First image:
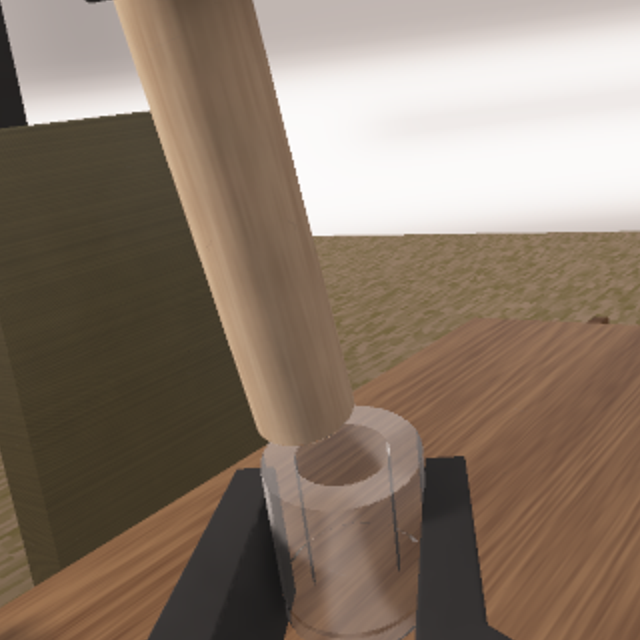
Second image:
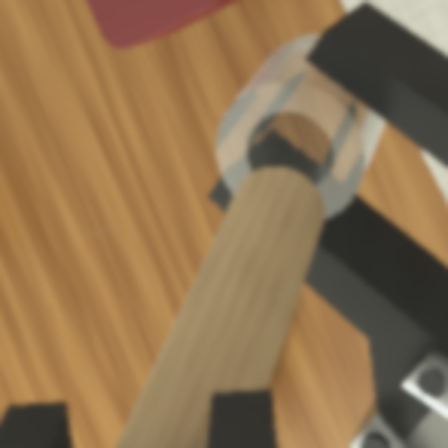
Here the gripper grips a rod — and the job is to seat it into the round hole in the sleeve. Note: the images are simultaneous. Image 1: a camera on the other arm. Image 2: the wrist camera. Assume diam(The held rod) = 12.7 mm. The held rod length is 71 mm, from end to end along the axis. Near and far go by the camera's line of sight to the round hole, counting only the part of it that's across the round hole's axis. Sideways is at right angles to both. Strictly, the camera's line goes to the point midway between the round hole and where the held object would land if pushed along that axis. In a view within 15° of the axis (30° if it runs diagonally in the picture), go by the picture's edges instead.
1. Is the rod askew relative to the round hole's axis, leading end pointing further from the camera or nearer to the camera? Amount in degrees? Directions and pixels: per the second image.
nearer, 6.0°
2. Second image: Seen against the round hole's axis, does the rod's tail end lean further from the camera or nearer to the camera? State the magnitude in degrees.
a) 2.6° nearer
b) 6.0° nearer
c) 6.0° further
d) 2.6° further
c
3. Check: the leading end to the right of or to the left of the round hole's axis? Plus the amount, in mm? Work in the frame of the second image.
right, 2.4 mm
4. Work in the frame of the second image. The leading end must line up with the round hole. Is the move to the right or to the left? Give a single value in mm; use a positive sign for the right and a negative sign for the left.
-2.4
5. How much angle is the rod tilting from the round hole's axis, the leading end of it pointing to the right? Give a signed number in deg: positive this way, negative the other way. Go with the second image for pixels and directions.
-3.6
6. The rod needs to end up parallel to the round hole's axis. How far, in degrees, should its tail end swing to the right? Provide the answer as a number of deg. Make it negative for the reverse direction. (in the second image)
-3.6
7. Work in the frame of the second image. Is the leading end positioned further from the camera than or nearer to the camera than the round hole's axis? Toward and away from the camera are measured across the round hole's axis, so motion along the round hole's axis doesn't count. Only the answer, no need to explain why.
further
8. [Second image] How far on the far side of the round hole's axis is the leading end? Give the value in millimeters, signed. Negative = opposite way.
+3.6
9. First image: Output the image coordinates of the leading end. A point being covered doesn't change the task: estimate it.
(307, 416)
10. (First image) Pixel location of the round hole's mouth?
(342, 453)
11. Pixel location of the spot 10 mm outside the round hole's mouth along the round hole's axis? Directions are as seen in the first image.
(334, 392)
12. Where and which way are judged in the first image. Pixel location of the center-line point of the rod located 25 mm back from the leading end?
(257, 248)
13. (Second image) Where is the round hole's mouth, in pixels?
(289, 154)
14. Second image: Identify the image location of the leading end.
(280, 204)
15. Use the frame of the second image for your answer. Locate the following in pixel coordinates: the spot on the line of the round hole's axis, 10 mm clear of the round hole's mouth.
(275, 179)
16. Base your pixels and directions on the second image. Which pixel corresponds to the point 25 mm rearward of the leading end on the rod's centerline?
(239, 306)
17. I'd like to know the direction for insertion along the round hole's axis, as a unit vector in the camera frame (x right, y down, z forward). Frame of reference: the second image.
[0.22, -0.27, 0.94]
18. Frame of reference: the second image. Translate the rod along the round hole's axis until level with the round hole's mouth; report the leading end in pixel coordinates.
(292, 182)
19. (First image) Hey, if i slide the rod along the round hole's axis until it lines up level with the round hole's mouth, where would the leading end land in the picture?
(314, 467)
